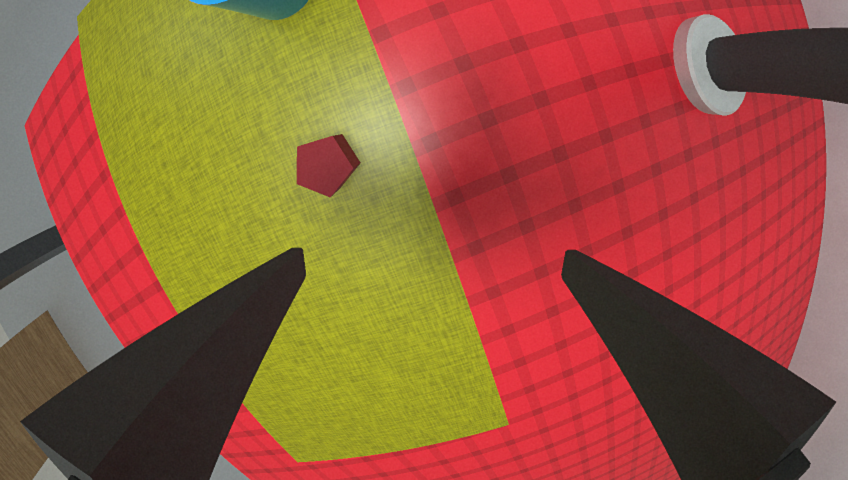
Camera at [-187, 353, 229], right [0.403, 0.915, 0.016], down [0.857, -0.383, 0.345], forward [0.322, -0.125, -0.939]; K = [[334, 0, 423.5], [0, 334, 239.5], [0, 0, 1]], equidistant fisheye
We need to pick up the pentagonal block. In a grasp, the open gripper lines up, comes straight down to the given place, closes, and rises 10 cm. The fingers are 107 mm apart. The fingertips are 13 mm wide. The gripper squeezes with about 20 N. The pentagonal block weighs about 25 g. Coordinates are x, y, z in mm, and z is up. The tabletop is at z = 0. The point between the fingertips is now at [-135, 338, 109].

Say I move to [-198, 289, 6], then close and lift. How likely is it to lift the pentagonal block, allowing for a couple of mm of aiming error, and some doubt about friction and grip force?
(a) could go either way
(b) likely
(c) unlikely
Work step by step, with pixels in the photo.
Open fingertips: [255, 152] and [403, 146]
Their height above the table: 6 mm
Way in: clear.
The fingers overlap it by 22 mm from their tips.
Width at the pads: 34 mm
Once gripped, the pads press on it about 20° from head-on.
Weight: about 25 g
Center of mass: [327, 163], 11 mm horizontally from the middle of where it's gripped
The pads can hold that.
Answer: b
